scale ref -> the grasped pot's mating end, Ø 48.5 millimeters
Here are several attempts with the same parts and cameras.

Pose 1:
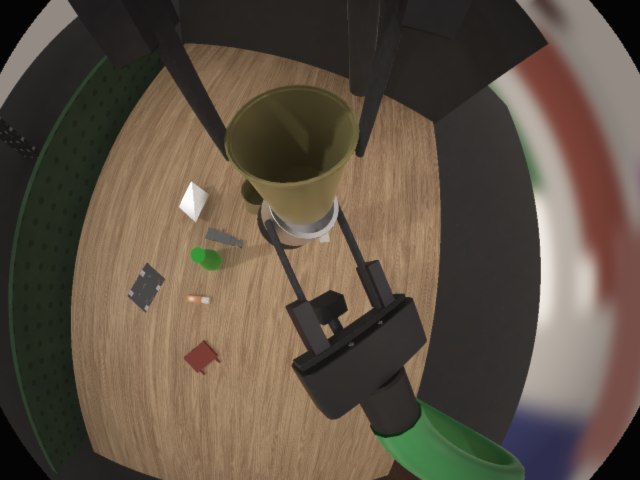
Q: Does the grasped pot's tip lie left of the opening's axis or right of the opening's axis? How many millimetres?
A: 10 mm left

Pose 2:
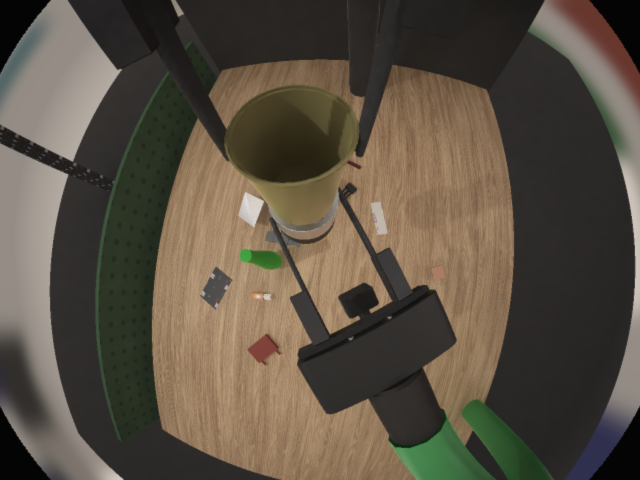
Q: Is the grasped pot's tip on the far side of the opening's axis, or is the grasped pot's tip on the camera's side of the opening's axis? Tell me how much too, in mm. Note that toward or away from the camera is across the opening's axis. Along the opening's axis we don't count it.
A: 8 mm to the camera's side

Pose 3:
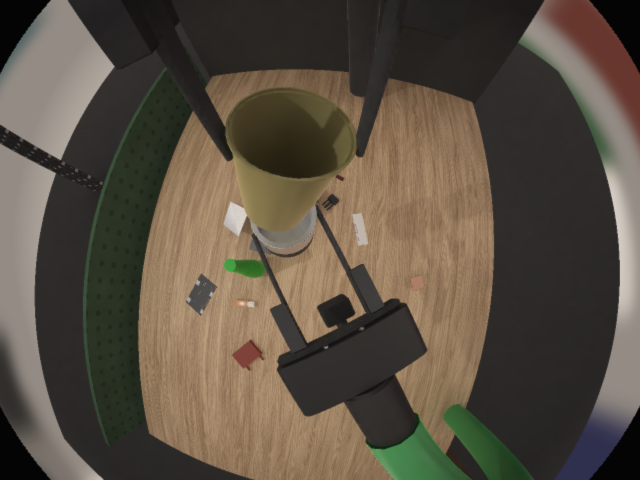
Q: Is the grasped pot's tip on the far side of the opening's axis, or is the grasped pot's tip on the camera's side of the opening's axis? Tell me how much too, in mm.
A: 3 mm to the camera's side
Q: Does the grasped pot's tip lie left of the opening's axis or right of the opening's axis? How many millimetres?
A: 2 mm left

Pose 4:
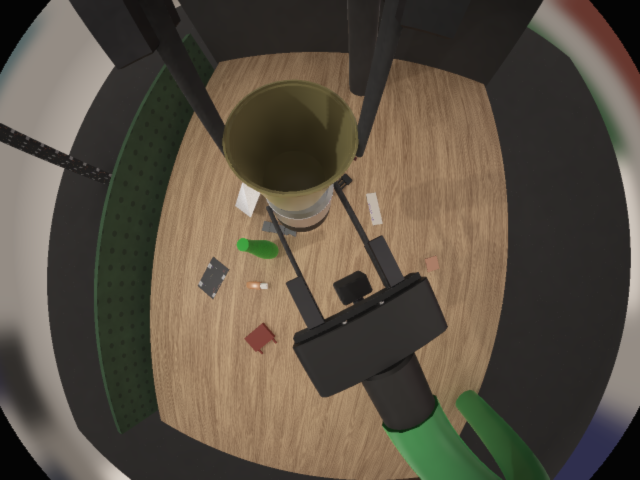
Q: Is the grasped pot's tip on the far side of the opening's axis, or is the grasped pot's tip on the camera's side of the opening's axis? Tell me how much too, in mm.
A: 7 mm to the camera's side
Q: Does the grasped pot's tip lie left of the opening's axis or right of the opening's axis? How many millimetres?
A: 3 mm left

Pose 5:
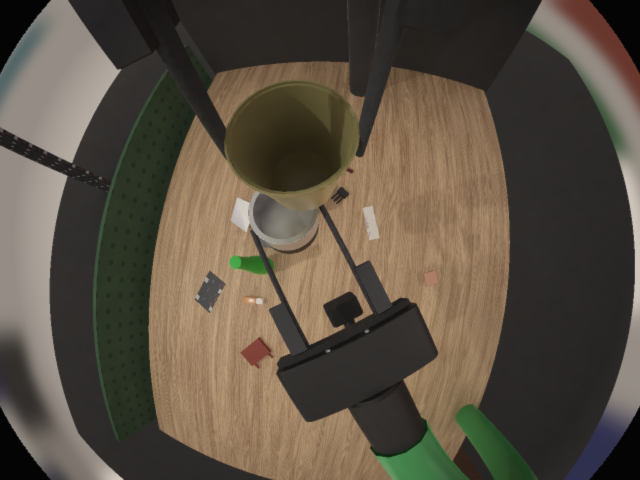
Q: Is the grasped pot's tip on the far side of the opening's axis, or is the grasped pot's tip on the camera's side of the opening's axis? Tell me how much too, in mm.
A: 7 mm to the far side
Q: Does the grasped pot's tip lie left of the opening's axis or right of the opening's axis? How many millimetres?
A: 22 mm right

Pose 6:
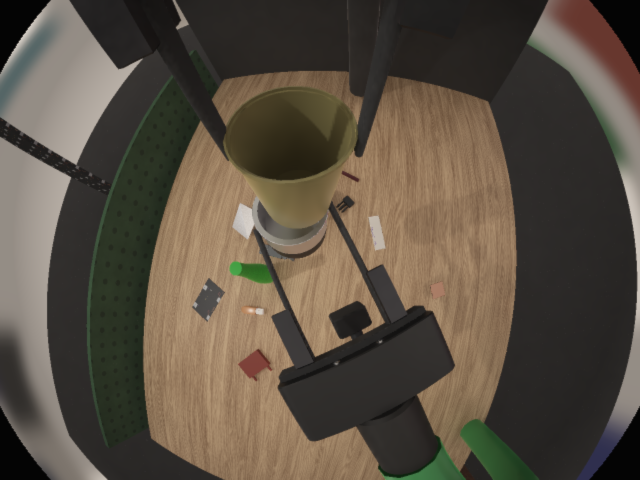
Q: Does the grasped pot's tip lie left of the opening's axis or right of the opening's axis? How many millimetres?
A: 8 mm right

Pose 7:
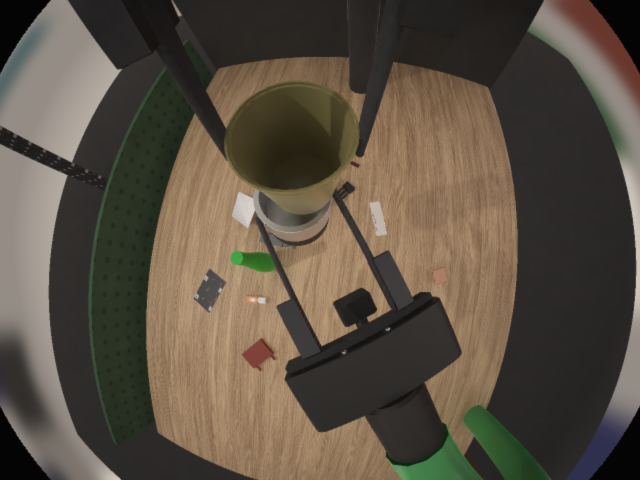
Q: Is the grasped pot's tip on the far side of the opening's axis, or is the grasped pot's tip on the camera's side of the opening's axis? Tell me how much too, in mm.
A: 4 mm to the far side
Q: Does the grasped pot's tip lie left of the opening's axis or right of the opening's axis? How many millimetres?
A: 9 mm right

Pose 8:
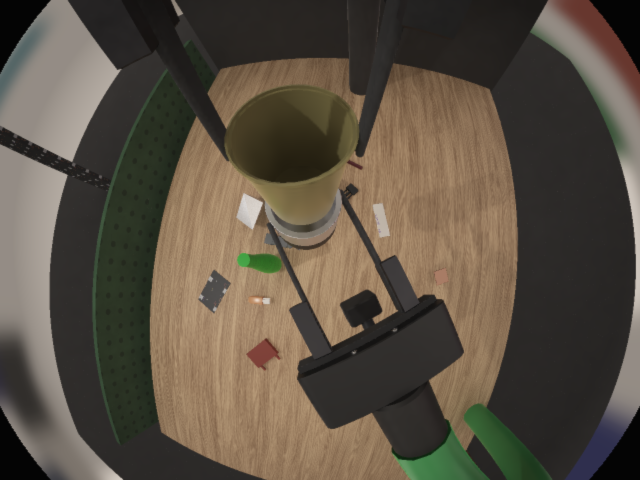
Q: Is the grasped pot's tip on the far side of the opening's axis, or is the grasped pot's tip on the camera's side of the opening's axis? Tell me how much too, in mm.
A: 0 mm
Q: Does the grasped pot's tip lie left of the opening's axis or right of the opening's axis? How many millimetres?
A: 0 mm
